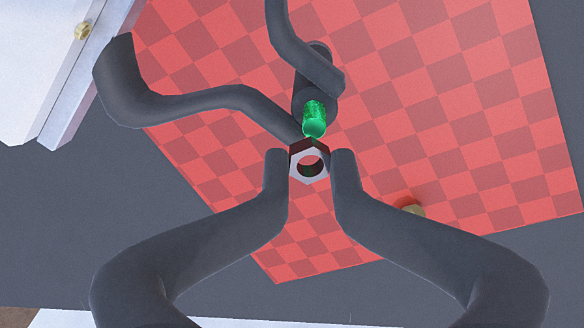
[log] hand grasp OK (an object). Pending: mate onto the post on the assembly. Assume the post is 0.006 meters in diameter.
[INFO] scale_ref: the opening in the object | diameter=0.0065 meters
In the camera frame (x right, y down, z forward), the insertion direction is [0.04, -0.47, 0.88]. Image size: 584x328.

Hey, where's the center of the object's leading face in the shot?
(307, 154)
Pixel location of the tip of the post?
(314, 128)
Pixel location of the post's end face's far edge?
(313, 139)
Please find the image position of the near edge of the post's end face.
(314, 117)
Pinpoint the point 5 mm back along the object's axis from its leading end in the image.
(310, 166)
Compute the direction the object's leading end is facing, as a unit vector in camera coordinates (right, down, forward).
[-0.10, -0.56, 0.82]
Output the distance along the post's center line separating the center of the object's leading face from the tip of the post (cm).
0.19
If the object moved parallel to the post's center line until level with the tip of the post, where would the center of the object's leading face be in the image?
(307, 151)
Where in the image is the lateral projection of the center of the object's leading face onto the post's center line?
(314, 131)
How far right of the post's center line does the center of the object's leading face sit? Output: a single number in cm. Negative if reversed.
-0.15
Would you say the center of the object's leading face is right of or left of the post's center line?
left
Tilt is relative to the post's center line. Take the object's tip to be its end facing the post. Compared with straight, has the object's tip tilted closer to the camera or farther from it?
Closer to the camera.
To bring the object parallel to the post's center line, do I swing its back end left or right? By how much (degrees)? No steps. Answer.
8 deg left
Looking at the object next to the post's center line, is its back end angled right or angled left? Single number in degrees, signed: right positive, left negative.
8
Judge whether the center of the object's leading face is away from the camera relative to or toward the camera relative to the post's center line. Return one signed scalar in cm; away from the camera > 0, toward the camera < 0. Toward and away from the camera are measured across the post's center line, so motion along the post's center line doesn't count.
0.61
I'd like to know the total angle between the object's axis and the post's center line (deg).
10
